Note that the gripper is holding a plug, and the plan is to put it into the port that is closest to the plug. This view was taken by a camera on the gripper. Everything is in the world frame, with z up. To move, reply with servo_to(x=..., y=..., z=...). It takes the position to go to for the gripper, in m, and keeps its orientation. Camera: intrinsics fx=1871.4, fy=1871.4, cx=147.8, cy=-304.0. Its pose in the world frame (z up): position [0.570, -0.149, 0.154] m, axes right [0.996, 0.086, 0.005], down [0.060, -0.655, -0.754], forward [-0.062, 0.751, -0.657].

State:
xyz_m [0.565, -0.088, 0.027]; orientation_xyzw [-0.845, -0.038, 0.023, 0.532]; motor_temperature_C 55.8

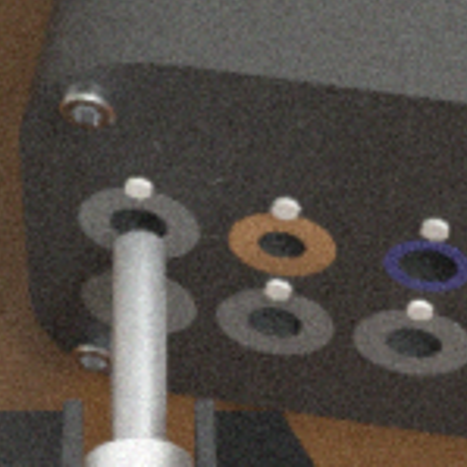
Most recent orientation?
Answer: [-0.845, -0.038, 0.023, 0.532]
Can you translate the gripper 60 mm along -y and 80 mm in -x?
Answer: servo_to(x=0.485, y=-0.148, z=0.027)
